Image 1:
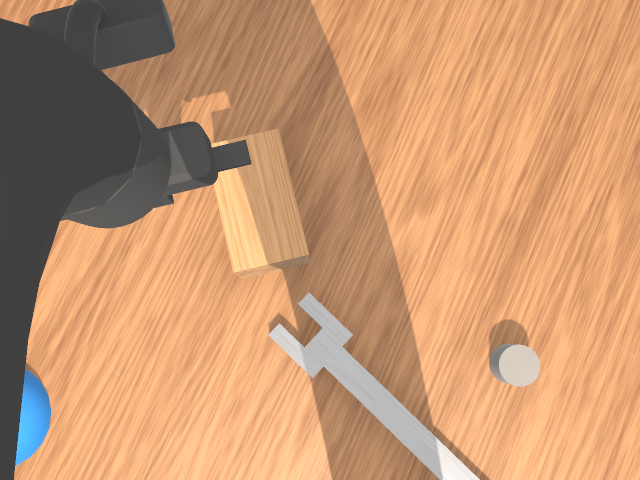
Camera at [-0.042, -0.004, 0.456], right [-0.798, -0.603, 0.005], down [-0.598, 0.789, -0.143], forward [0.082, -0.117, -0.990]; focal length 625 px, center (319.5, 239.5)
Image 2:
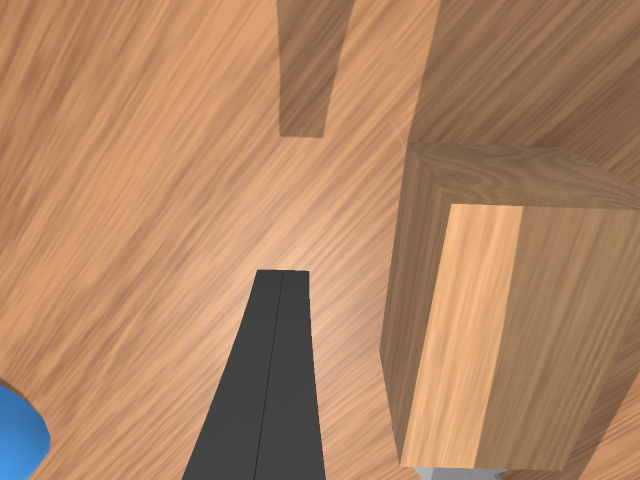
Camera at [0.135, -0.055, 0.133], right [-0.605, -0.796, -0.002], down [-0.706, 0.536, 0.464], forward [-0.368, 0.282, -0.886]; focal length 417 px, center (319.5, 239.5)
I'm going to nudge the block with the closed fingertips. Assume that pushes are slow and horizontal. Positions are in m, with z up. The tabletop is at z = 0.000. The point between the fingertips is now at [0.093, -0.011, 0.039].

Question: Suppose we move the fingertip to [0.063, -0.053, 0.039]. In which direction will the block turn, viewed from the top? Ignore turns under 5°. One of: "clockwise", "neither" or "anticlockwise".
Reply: clockwise

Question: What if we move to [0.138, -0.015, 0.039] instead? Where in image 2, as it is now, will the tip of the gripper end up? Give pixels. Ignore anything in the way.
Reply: [171, 133]

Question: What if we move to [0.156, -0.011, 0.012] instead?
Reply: [141, 63]

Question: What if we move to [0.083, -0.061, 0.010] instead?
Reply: [439, 164]
